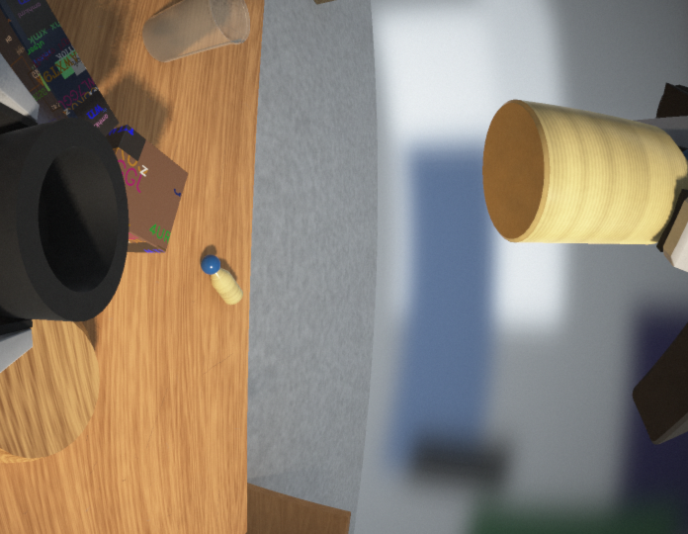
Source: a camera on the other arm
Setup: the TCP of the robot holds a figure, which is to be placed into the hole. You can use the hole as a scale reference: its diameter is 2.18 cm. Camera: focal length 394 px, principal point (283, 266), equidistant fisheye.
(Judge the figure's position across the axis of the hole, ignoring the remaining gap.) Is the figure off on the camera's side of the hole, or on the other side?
the camera's side
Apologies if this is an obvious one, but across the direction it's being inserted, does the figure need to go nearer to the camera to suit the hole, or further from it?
further
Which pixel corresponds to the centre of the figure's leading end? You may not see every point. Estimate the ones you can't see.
(508, 170)
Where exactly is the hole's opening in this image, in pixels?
(83, 218)
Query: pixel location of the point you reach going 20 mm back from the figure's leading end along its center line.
(613, 180)
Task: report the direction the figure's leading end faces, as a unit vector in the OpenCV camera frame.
[-1.00, 0.01, 0.09]
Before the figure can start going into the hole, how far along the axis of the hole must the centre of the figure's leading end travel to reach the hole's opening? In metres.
0.0603 m
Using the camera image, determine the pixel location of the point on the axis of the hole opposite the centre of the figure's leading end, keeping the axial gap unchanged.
(505, 209)
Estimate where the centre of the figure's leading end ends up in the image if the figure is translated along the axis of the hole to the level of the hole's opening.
(78, 183)
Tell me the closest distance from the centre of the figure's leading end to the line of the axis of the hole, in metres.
0.0054
